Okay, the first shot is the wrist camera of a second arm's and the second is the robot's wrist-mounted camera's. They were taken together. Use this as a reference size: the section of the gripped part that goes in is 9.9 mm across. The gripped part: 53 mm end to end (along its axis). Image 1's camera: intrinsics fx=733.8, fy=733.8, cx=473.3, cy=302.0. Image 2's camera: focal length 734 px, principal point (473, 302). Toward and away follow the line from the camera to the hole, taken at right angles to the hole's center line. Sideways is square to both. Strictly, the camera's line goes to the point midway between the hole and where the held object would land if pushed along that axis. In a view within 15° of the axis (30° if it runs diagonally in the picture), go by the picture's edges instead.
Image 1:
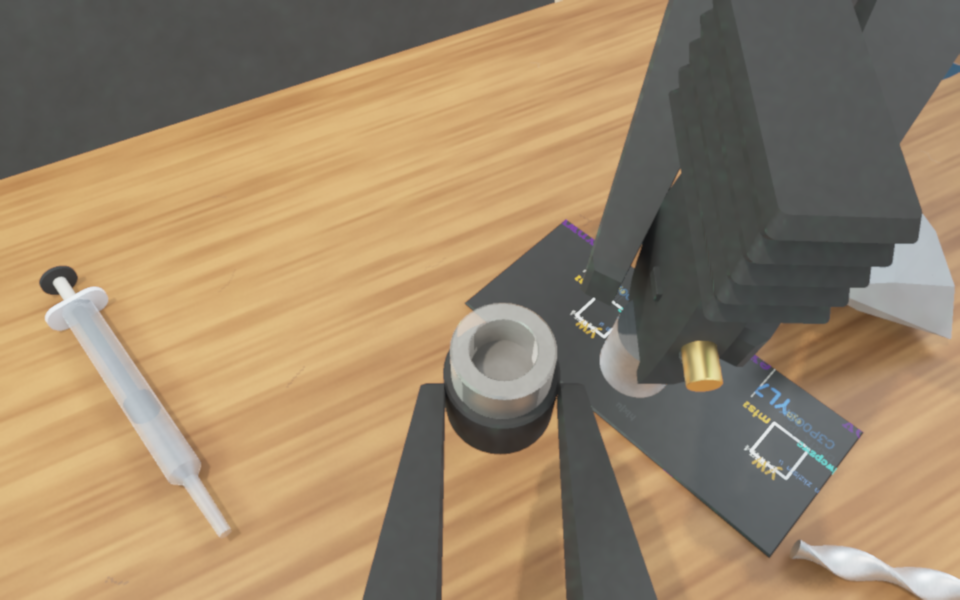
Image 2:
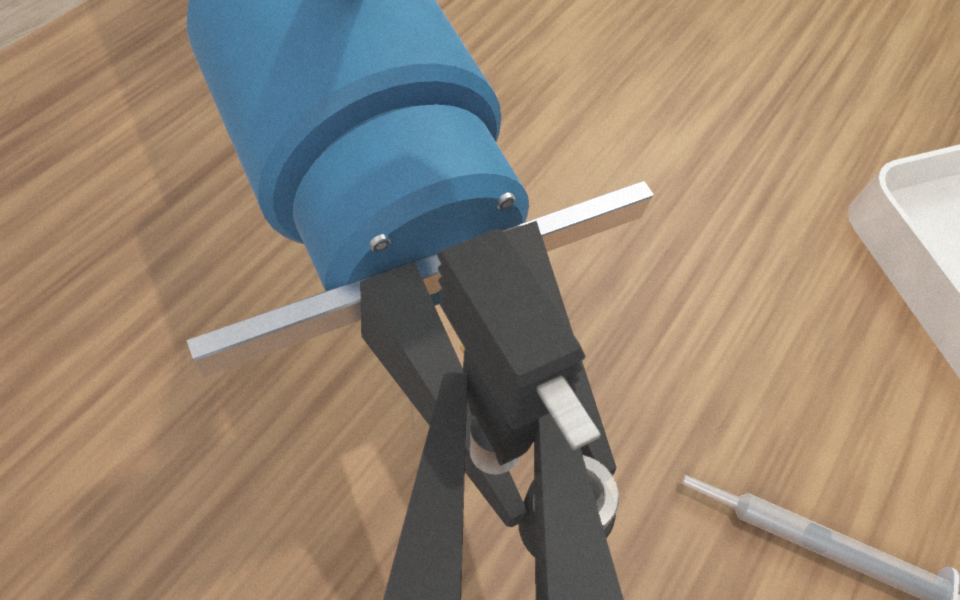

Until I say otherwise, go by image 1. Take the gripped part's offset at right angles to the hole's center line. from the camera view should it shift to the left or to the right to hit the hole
to the left
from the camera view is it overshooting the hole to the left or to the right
to the right
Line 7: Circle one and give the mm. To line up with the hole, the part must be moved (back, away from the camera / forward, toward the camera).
Back, away from the camera, 6 mm
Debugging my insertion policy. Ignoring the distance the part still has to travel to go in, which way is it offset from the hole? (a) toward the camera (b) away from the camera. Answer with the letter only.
a
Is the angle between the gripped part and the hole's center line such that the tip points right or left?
Left
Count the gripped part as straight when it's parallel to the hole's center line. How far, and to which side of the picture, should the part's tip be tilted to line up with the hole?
3.6° to the right
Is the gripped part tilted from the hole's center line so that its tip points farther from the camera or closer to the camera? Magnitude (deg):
1.3 degrees farther
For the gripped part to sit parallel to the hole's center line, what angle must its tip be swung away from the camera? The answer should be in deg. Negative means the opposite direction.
-1.3
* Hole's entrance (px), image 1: (503, 348)
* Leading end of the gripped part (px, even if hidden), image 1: (634, 364)
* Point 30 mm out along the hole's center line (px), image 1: (511, 246)
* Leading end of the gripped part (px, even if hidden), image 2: (494, 451)
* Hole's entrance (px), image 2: (579, 491)
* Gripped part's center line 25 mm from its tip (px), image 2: (499, 392)
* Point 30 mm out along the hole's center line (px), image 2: (611, 435)
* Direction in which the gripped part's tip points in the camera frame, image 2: [-0.01, 0.57, 0.82]
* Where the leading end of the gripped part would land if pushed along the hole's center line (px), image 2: (486, 481)
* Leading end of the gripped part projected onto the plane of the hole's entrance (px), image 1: (614, 409)
